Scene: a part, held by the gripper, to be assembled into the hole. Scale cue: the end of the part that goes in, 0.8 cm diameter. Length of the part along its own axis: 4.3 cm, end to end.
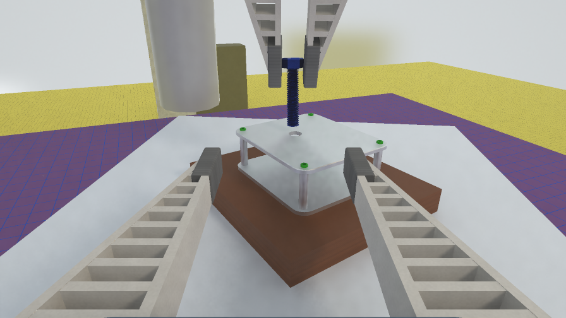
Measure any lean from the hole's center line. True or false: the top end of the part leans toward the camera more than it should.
False
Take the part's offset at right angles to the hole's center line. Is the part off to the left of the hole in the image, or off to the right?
It's off to the left.
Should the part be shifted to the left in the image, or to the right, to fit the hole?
It should be shifted to the right.
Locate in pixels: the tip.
(292, 125)
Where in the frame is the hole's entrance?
(295, 133)
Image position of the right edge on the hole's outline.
(302, 133)
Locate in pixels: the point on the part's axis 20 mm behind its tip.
(292, 94)
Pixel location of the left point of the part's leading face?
(287, 125)
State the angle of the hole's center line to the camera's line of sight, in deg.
69°
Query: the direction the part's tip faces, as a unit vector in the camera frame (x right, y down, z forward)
[0.01, 0.95, 0.31]
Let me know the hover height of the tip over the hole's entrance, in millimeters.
4.6 mm
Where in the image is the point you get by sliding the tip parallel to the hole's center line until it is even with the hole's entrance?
(292, 132)
